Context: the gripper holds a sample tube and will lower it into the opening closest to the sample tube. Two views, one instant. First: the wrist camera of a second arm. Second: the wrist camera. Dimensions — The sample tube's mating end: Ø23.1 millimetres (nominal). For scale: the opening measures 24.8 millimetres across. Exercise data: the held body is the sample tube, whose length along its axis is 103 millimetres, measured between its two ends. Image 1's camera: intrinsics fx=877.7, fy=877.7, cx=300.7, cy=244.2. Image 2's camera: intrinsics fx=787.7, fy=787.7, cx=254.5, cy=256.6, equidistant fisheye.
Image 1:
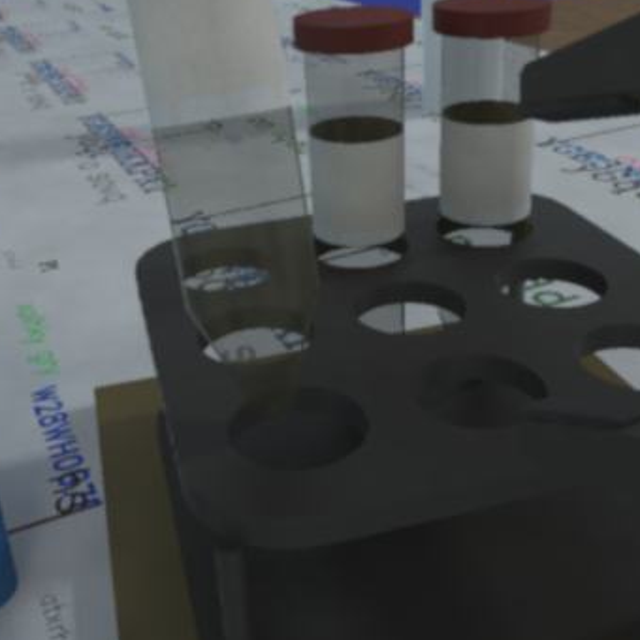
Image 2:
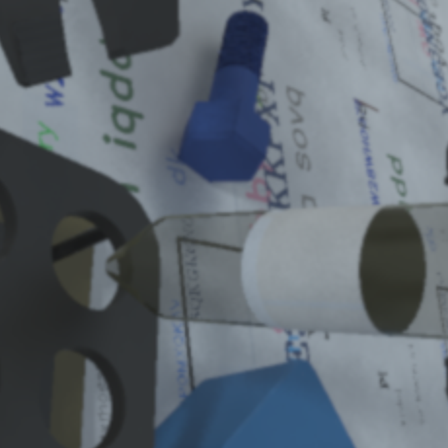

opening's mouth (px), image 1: (298, 425)
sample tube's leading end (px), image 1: (272, 408)
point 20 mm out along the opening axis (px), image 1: (291, 325)
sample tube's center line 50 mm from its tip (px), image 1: (222, 123)
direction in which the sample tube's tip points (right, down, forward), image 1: [0.16, 0.97, 0.19]
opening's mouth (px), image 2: (93, 259)
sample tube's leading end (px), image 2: (114, 266)
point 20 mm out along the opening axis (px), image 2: (148, 236)
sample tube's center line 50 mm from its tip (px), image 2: (276, 268)
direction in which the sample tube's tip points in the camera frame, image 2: [-0.76, 0.00, 0.66]
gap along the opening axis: 3.3 mm
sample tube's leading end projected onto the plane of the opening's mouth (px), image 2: (106, 270)
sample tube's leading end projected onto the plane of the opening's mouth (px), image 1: (274, 424)
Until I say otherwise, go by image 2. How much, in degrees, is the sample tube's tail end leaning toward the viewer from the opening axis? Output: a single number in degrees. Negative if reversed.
6
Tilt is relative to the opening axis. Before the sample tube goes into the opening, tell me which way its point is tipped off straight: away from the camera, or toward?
Away
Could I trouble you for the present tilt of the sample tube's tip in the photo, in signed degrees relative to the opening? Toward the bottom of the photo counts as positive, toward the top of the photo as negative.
-13°
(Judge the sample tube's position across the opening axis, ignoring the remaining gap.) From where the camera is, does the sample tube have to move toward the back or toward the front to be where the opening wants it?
front
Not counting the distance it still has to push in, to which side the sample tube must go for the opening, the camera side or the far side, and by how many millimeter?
To the camera side, 2.4 mm.
